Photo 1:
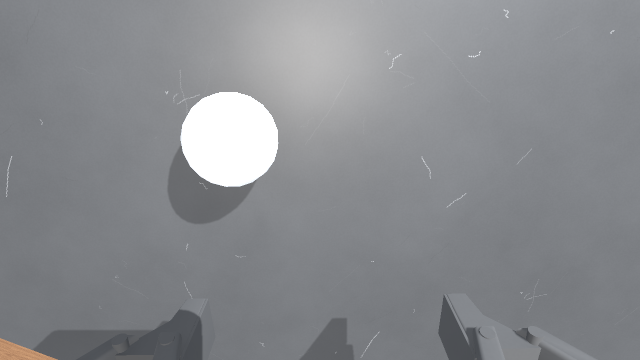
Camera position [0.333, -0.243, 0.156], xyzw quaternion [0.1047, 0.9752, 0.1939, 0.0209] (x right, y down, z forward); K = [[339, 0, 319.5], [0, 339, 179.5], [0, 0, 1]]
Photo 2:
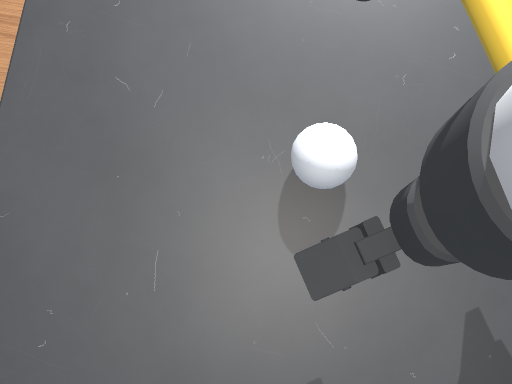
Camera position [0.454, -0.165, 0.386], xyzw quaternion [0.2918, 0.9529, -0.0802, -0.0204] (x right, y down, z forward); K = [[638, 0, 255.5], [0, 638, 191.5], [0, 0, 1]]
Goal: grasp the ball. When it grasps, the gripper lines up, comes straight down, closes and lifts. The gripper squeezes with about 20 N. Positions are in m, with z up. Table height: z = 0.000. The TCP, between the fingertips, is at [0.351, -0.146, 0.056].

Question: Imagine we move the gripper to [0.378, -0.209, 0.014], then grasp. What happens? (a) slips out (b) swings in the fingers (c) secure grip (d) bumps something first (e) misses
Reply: c

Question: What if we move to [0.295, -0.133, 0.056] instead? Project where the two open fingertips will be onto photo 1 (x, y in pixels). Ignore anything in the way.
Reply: [361, 318] and [591, 314]
